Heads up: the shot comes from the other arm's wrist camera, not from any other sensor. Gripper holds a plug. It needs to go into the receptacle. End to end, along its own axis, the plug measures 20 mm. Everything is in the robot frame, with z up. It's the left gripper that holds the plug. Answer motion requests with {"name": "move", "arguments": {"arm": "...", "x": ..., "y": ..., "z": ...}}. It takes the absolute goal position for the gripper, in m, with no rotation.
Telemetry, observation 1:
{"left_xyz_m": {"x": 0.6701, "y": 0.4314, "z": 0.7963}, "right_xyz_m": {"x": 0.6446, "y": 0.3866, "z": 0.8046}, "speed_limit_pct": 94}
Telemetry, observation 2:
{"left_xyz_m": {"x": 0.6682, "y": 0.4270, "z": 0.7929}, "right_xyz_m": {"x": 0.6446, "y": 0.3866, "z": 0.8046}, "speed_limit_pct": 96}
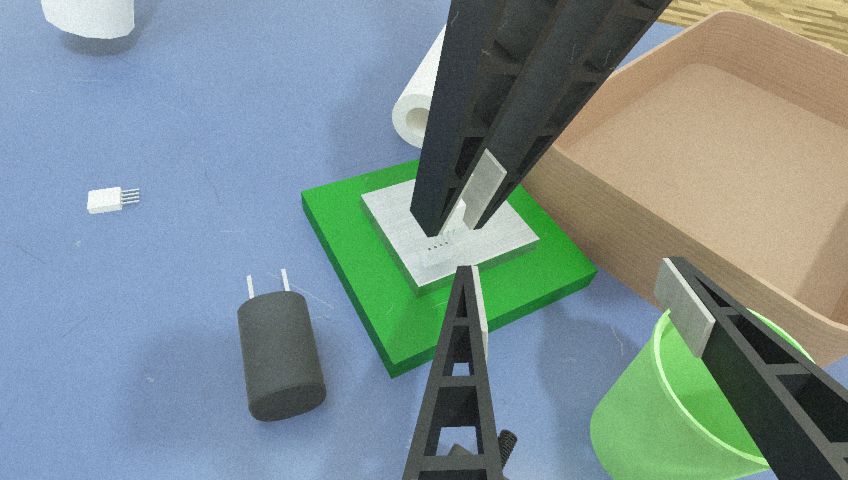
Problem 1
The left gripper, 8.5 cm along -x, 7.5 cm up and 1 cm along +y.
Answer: {"name": "move", "arguments": {"arm": "left", "x": 0.5832, "y": 0.4370, "z": 0.8679}}

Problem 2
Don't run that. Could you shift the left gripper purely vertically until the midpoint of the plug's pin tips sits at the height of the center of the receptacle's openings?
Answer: {"name": "move", "arguments": {"arm": "left", "x": 0.6682, "y": 0.4270, "z": 0.7914}}

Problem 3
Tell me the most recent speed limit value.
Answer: 96%

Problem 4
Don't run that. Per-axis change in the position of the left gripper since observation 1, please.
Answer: {"x": -0.0019, "y": -0.0044, "z": -0.0034}
